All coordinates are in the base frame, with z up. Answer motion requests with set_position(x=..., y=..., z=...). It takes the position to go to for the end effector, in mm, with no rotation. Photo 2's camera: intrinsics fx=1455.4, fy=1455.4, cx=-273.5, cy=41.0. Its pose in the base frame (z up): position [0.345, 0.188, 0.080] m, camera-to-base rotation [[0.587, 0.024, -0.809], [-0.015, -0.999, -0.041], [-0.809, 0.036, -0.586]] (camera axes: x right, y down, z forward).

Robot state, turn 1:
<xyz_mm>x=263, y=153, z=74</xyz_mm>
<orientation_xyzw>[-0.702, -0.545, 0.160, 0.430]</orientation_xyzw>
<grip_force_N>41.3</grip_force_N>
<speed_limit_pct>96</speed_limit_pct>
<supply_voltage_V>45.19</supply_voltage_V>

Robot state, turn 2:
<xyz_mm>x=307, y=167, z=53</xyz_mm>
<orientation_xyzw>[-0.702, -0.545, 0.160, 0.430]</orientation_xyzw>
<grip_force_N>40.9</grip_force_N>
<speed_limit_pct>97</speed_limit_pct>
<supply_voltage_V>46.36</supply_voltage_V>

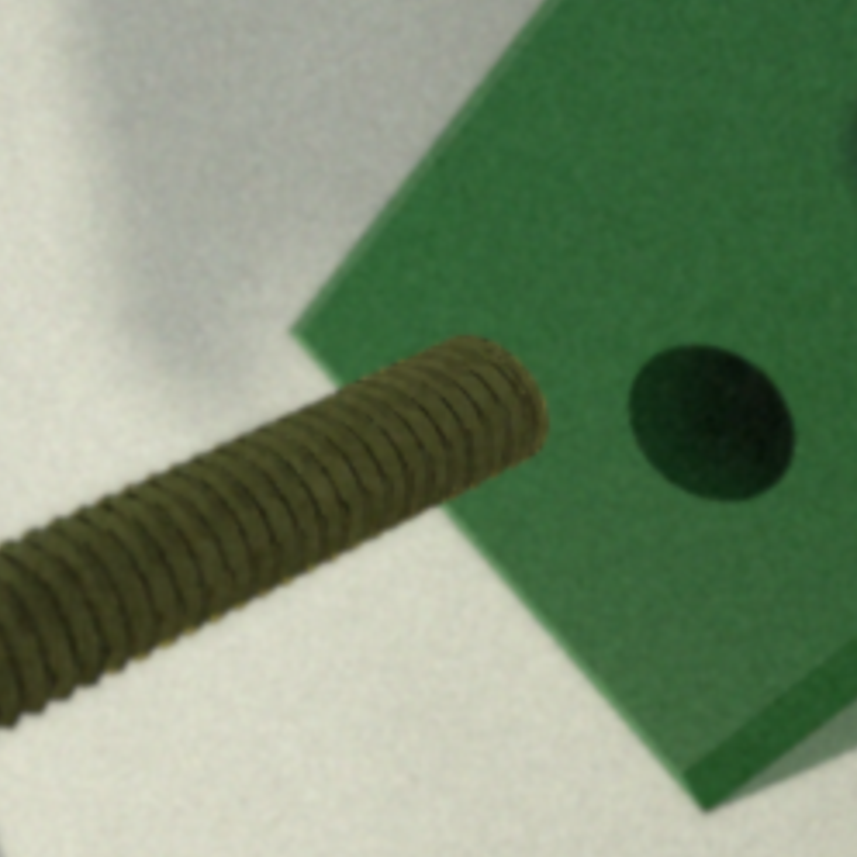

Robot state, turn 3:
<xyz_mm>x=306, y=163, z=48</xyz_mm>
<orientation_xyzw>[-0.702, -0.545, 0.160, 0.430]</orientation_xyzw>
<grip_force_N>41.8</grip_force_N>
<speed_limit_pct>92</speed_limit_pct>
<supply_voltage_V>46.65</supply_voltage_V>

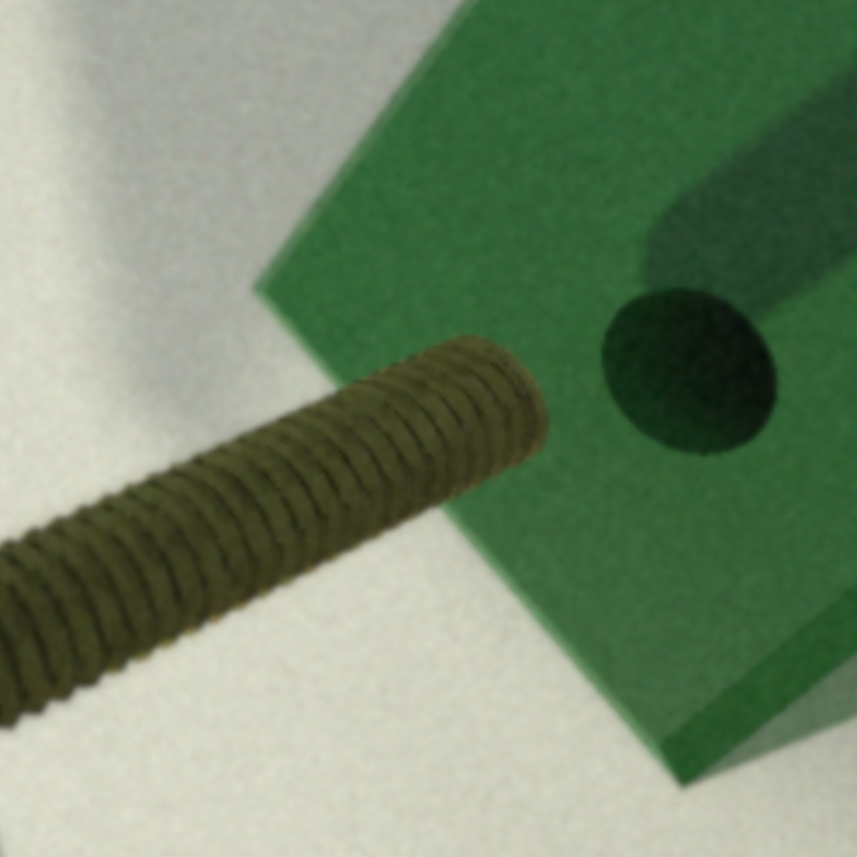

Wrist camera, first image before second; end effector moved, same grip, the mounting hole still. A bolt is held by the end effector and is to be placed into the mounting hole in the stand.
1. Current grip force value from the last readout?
41.8 N
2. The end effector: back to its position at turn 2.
set_position(x=307, y=167, z=53)
